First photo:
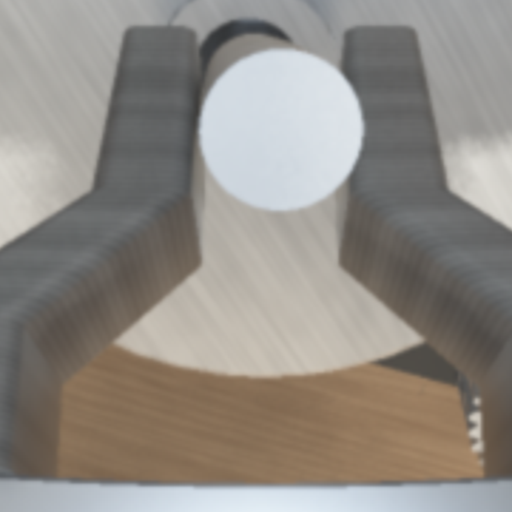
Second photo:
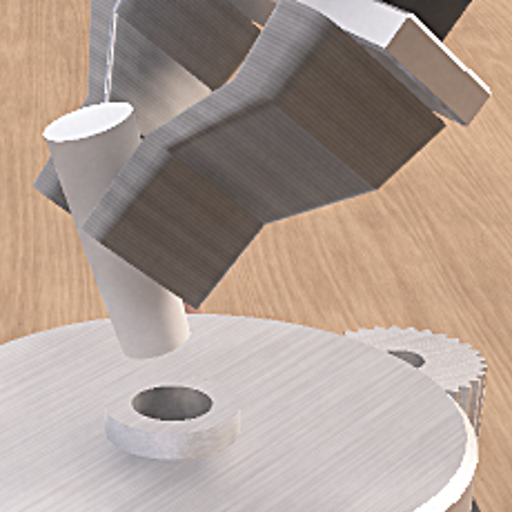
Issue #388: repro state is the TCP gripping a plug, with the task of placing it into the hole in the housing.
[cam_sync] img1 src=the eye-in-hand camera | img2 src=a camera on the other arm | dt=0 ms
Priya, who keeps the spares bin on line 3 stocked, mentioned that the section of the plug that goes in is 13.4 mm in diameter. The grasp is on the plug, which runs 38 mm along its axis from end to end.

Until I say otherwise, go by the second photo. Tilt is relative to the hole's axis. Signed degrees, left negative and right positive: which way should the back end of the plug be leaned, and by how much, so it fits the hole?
+16°

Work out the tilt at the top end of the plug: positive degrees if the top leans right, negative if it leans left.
-16°

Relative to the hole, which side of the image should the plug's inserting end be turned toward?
Left

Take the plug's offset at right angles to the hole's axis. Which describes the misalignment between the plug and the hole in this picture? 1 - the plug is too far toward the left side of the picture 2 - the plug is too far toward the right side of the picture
1

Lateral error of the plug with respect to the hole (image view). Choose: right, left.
Left

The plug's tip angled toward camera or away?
away
